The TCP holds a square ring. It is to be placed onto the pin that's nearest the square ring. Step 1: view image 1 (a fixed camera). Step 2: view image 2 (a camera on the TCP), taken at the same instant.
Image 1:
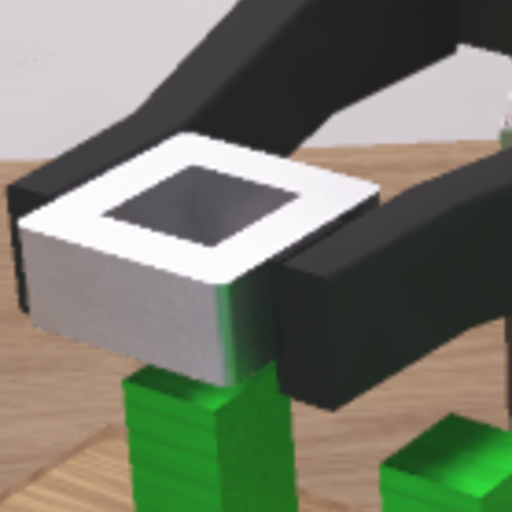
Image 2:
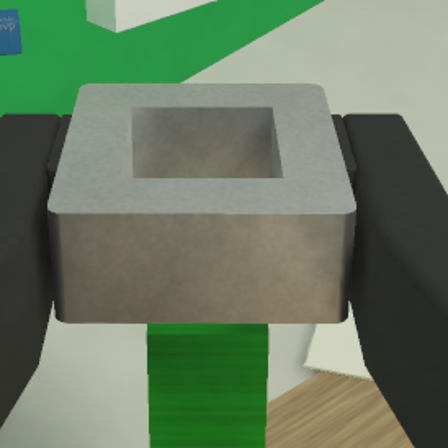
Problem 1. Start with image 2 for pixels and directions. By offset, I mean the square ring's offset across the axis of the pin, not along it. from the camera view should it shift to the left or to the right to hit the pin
to the right
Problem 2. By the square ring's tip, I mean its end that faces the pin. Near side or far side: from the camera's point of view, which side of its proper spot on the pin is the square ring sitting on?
Near side
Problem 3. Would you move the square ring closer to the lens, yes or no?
No
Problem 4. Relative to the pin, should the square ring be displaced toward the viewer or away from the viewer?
Away from the viewer
